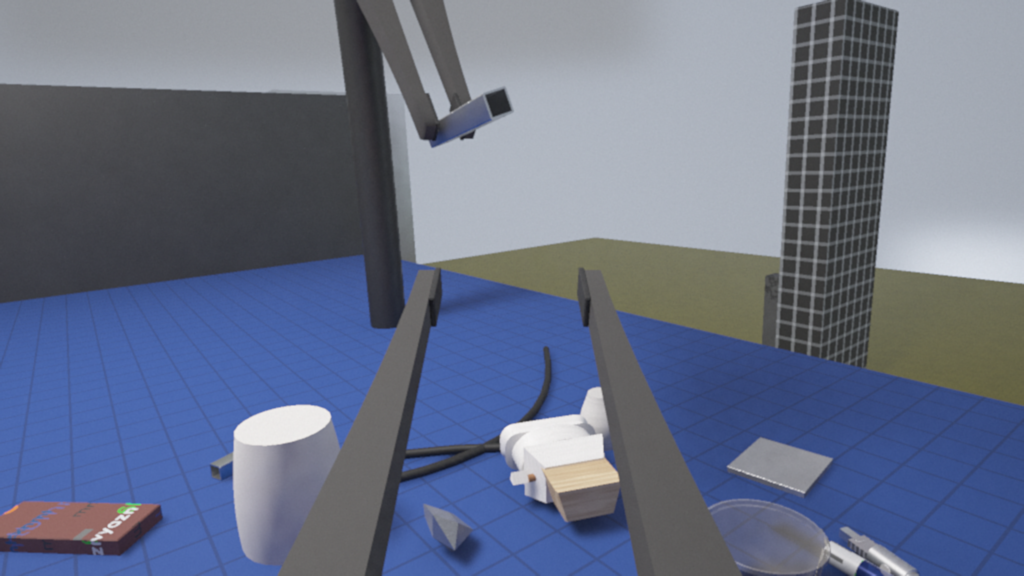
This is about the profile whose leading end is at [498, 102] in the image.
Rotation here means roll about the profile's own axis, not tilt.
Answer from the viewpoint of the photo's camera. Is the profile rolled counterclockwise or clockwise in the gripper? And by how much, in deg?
Counterclockwise, 16°

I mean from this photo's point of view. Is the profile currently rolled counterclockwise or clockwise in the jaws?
Counterclockwise

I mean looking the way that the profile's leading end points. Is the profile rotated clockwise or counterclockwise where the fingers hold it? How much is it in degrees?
Clockwise, 16°
